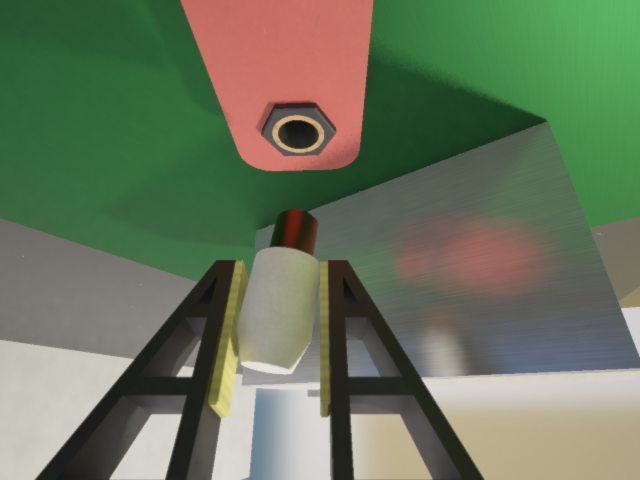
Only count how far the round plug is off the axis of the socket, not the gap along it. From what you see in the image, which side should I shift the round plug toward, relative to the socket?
The left
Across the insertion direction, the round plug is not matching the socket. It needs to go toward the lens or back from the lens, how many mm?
Toward the lens, 5.1 mm.
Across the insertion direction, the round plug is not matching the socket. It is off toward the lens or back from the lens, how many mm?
Back from the lens, 5.1 mm.
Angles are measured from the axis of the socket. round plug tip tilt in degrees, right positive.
9
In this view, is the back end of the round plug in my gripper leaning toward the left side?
Yes
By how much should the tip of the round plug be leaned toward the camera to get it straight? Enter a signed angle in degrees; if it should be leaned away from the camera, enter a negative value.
4°
